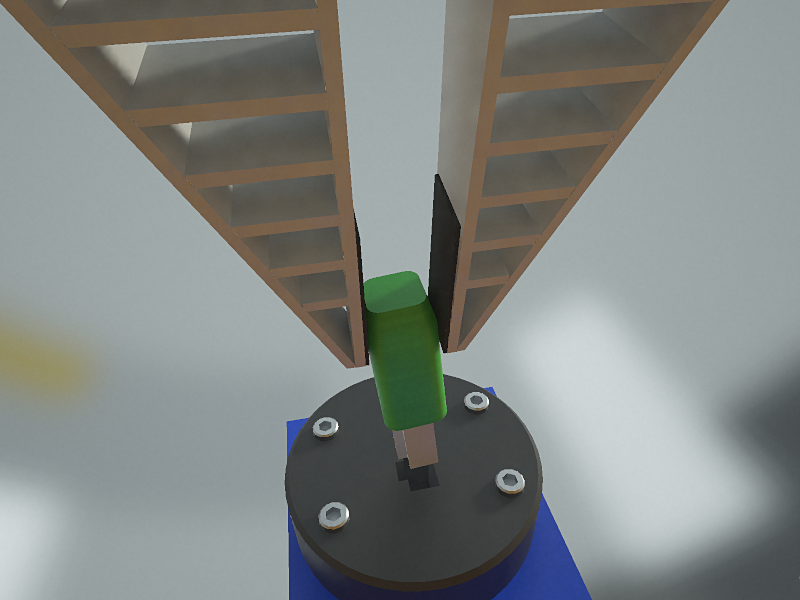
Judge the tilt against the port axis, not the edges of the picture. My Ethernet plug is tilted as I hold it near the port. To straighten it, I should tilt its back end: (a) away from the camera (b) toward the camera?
a

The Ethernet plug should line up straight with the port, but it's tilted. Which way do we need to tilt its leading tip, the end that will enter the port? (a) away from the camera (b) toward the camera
b

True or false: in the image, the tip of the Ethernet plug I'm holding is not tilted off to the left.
True

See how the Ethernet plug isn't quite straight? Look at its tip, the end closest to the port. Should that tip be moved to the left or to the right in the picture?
Left

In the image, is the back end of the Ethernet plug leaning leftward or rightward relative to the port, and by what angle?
Leftward, 5°
